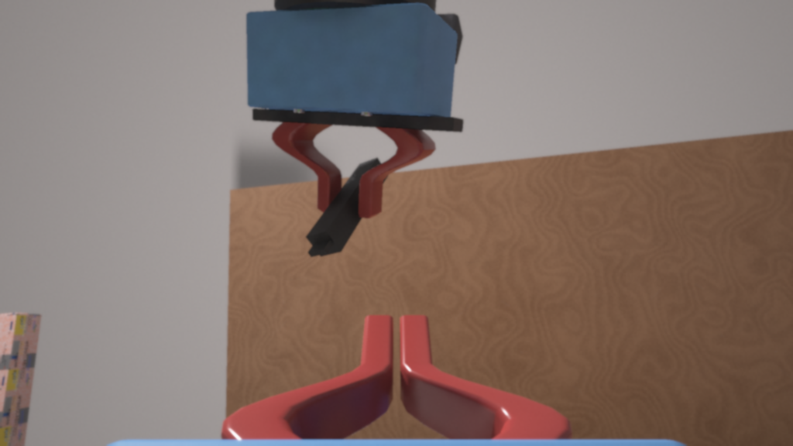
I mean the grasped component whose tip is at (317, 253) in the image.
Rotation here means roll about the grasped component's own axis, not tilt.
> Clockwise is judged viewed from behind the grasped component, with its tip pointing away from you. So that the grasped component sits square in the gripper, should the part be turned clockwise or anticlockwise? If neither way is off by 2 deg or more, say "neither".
Anticlockwise
